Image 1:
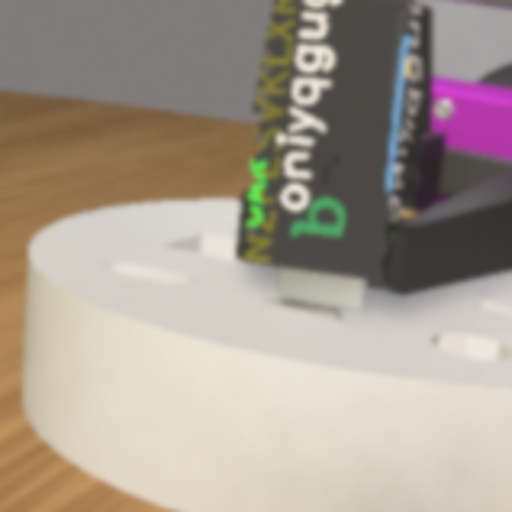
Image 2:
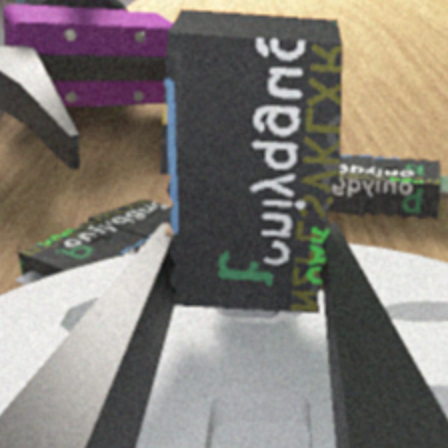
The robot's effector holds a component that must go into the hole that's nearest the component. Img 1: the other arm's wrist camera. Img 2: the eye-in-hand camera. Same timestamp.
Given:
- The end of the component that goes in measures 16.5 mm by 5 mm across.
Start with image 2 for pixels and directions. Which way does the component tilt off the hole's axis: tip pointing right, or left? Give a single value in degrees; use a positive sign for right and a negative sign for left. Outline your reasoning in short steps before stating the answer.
Tip at (247, 309)
50 mm back along its center line: (256, 58)
If it were straight, that would be at (236, 46)
The difference has a component of 19.7 px right
At about 6.29 px/mm, that's 19.7 / 6.29 = 3.1 mm
Its top leans asin(3.1 / 50) = 4° that way, so its tip points left
So: -4

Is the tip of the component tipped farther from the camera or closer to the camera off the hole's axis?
farther

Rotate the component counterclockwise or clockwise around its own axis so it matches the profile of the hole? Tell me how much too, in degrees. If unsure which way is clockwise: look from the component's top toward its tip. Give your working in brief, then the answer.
Across its tip, its midline runs from (208, 307) to (285, 311)
Matched to the hole, that would run from (208, 307) to (285, 310)
So it's rolled about 1° clockwise
So: counterclockwise, 1 degree
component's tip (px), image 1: (322, 303)
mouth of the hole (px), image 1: (304, 306)
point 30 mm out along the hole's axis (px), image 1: (324, 142)
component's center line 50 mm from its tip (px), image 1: (352, 26)
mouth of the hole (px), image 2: (264, 313)
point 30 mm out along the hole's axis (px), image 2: (260, 168)
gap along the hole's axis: 1.3 mm
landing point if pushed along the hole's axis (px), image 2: (247, 314)
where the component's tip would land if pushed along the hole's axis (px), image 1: (321, 310)

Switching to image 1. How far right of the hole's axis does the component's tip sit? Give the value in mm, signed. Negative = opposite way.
3.2

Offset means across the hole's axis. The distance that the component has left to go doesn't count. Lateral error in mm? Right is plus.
3.2 mm
